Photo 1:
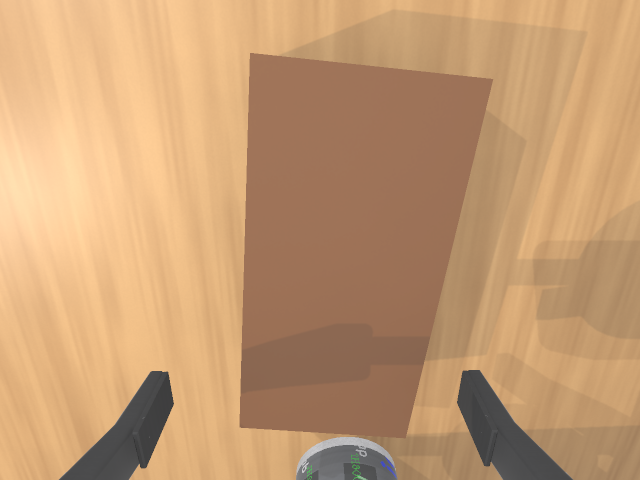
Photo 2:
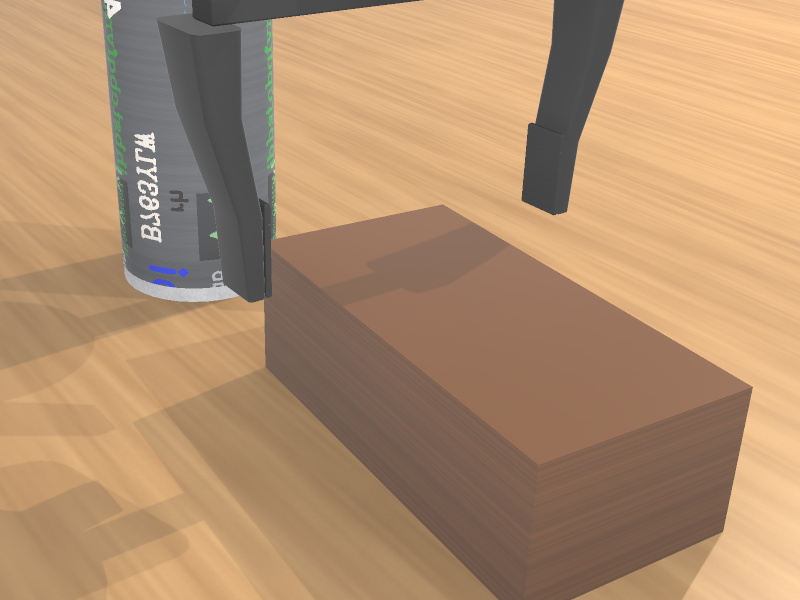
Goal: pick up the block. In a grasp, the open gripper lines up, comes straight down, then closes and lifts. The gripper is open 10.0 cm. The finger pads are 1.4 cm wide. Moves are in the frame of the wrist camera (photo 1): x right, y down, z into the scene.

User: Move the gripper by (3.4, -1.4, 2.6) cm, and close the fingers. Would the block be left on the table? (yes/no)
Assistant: yes

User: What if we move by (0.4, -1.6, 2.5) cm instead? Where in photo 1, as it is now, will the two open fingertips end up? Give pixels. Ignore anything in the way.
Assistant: (204, 327) and (448, 326)

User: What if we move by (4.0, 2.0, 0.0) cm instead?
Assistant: (286, 446) and (573, 444)

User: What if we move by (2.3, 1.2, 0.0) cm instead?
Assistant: (237, 423) and (524, 421)
